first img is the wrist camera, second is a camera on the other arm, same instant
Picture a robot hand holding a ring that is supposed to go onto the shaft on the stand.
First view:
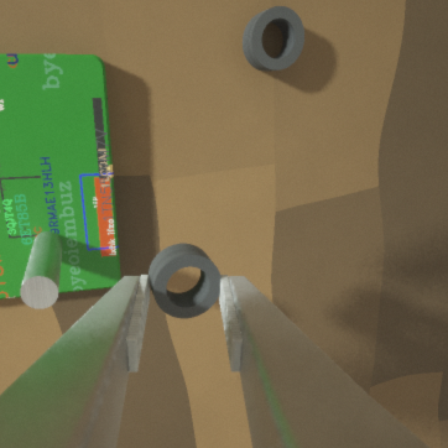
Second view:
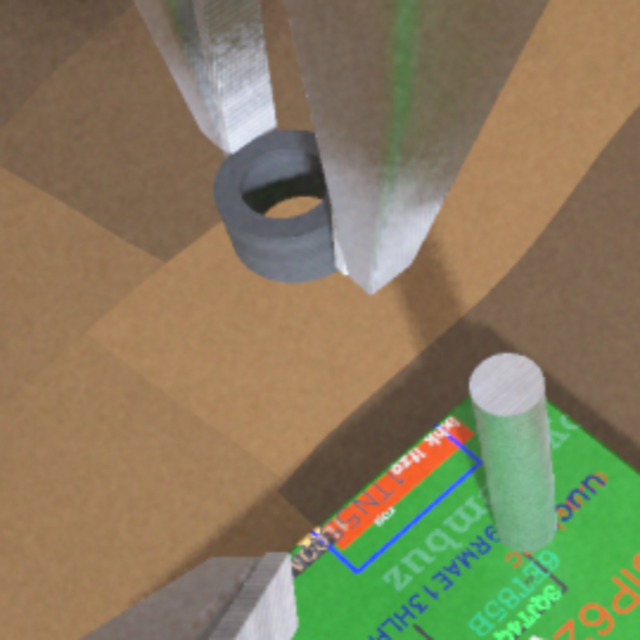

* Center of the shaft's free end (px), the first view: [39, 292]
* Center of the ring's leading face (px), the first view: [180, 274]
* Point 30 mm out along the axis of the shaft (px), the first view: [28, 354]
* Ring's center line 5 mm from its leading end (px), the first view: [184, 280]
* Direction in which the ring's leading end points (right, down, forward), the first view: [-0.23, -0.38, 0.89]
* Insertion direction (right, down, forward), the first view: [-0.23, -0.38, 0.89]
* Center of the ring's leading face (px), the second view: [300, 230]
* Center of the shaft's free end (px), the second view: [506, 384]
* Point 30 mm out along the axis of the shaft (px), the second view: [486, 233]
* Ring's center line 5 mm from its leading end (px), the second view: [292, 205]
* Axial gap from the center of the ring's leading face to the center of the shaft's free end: 0.2 mm
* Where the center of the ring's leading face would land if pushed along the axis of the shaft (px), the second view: [300, 230]
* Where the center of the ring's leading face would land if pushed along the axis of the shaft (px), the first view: [180, 273]

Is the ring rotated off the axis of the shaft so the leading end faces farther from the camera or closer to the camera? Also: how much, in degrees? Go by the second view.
0 degrees

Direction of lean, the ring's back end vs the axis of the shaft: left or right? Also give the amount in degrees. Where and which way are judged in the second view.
0 degrees

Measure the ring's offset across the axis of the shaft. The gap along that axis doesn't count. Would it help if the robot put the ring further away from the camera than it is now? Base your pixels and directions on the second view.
No

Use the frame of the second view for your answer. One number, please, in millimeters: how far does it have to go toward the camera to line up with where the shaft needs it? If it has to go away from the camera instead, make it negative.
+32.6 mm

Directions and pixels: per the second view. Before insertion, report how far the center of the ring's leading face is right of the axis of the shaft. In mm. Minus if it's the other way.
-22.0
